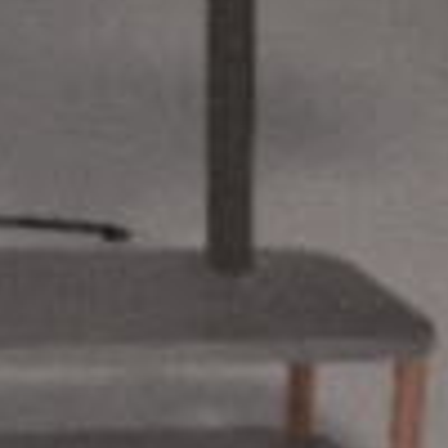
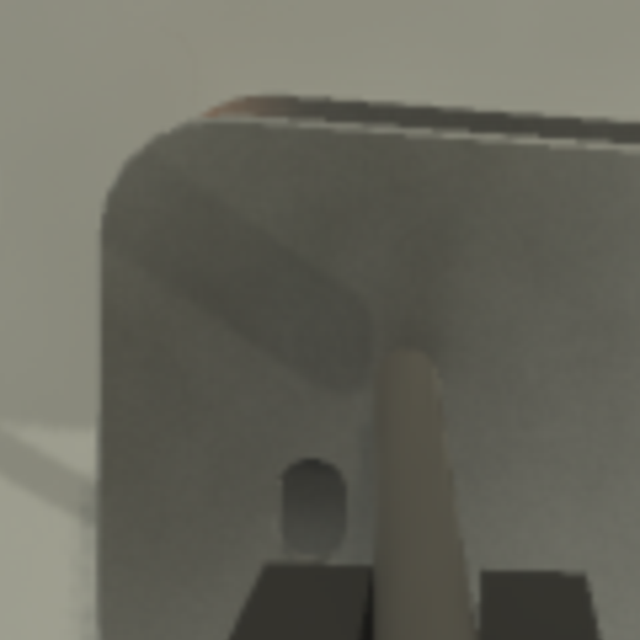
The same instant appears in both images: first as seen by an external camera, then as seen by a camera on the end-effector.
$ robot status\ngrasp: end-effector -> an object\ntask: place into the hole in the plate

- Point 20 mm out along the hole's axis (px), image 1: (264, 160)
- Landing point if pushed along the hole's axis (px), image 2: (408, 388)
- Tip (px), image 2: (405, 401)

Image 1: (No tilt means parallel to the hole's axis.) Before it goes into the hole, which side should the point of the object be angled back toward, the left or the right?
It should be angled back toward the left.

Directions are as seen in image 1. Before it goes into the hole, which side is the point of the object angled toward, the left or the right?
It's angled toward the right.
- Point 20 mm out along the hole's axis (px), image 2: (288, 580)
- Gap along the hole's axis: 5.6 mm
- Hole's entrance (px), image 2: (311, 513)
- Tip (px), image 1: (230, 267)
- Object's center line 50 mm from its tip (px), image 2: (418, 580)

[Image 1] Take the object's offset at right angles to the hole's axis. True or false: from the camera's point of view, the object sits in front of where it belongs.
True

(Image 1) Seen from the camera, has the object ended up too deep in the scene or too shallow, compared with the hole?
Too shallow
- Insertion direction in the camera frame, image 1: [-0.07, 0.97, 0.24]
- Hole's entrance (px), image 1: (256, 281)

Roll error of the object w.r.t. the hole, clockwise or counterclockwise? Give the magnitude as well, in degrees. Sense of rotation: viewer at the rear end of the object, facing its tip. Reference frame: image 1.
Counterclockwise, 1 degree

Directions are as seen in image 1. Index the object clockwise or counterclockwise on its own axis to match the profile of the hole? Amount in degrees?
Clockwise, 1 degree
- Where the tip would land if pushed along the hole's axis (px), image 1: (227, 301)
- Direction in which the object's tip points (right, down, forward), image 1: [0.00, 0.97, 0.26]

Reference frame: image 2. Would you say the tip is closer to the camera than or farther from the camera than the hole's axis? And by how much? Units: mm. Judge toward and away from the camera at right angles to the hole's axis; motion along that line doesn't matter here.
Closer, 14.8 mm

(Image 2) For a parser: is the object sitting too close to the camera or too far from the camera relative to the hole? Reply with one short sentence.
It is too close to the camera.
